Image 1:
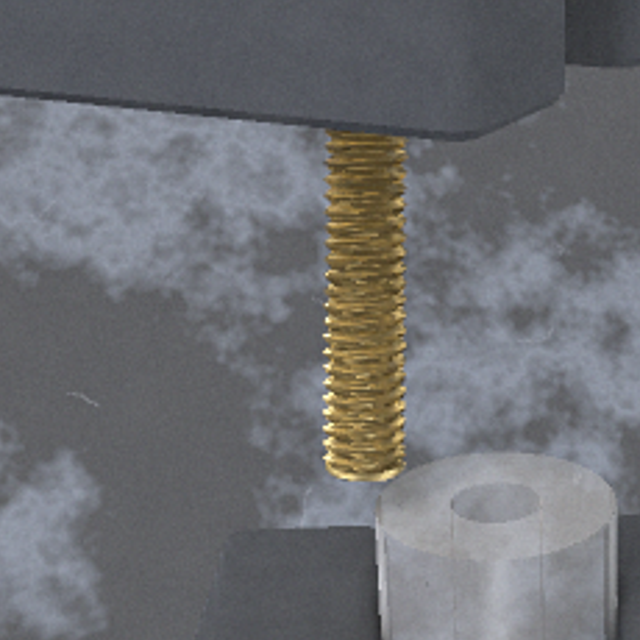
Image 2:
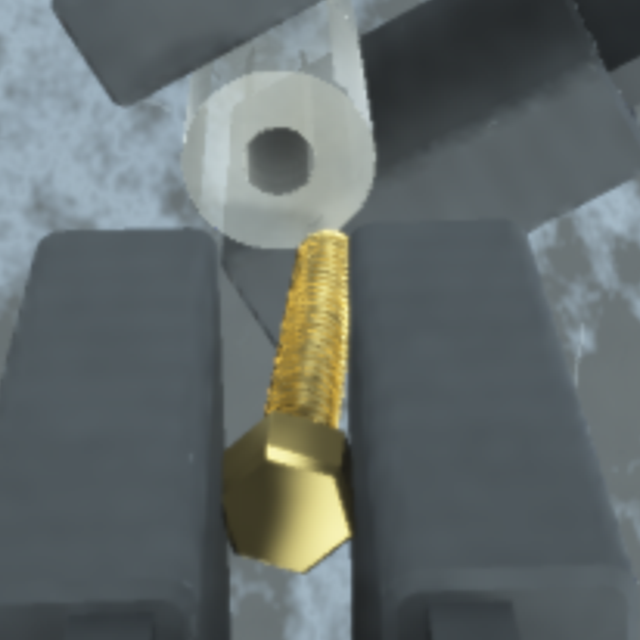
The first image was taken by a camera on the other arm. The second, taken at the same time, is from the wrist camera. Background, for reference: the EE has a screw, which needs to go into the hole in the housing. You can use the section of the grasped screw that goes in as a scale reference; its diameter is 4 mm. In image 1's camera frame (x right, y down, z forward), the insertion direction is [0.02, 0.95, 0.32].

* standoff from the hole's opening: 1.9 mm

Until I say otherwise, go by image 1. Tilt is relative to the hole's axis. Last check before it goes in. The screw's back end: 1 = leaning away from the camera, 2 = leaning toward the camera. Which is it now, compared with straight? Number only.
1

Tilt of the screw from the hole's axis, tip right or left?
left

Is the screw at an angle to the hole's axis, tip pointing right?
no
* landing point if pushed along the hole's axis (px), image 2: [327, 243]
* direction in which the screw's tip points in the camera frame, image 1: [-0.03, 0.98, 0.22]
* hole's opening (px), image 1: [495, 502]
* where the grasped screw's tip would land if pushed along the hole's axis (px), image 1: [366, 505]
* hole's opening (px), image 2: [278, 161]
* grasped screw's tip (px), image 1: [364, 469]
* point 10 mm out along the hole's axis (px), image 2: [280, 234]
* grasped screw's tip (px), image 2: [328, 258]
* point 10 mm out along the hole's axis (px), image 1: [490, 309]
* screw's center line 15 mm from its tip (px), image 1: [366, 163]
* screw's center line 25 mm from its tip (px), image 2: [287, 500]
